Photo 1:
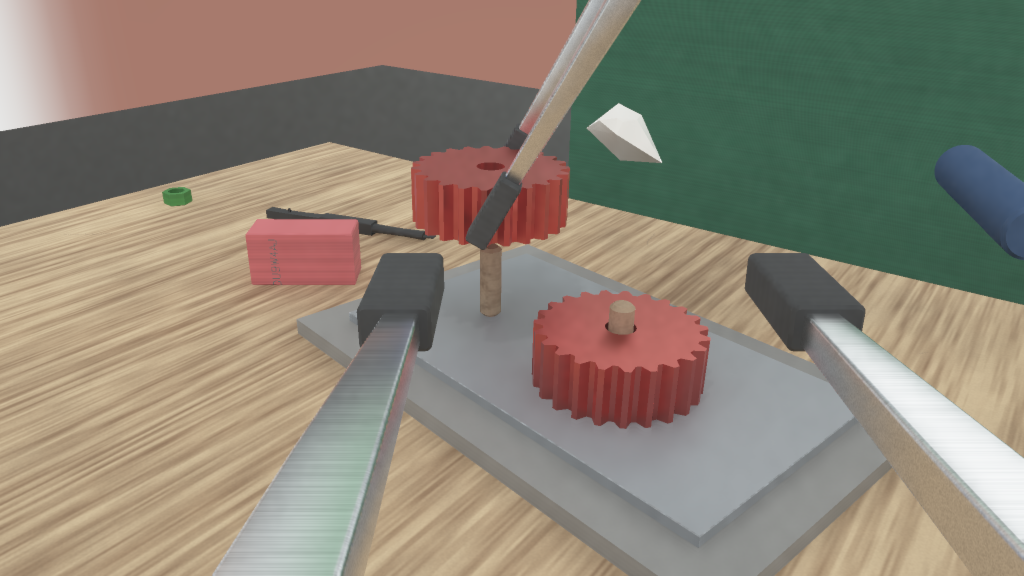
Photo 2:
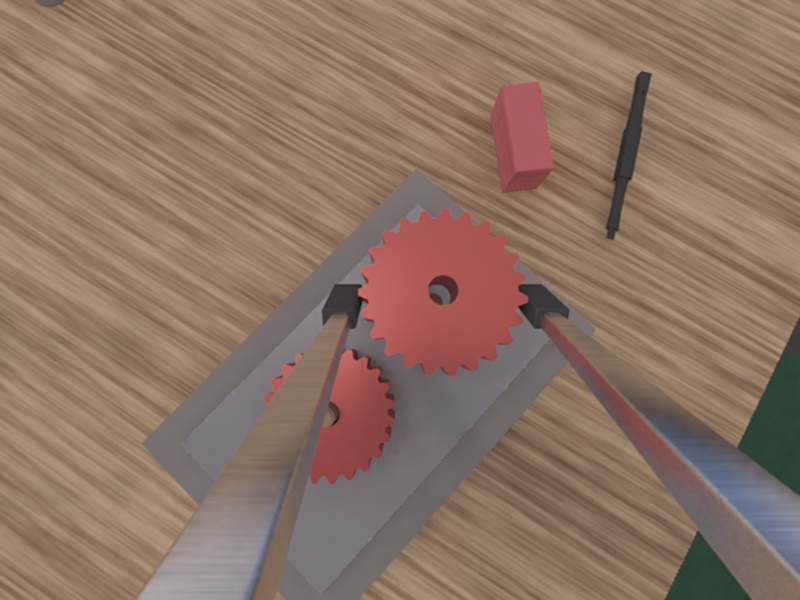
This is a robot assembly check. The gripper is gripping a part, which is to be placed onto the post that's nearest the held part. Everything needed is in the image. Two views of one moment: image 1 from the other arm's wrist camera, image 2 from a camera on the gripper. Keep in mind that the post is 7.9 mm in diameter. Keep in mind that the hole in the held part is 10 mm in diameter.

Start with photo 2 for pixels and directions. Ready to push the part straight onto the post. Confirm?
Yes. It's lined up and straight, so slide it straight on.
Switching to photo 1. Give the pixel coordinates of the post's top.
[490, 246]
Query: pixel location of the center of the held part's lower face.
[490, 218]
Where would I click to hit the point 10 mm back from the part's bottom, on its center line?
[490, 191]
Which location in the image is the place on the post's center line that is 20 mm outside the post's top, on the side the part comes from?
[491, 193]
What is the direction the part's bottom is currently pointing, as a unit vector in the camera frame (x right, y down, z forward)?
[-0.02, 0.91, 0.42]
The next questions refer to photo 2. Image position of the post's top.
[433, 302]
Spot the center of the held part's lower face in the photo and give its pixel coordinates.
[437, 297]
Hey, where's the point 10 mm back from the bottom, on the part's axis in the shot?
[440, 294]
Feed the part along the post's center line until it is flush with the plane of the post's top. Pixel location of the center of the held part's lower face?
[434, 301]
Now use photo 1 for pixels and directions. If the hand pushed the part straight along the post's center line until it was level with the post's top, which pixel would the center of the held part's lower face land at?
[489, 245]
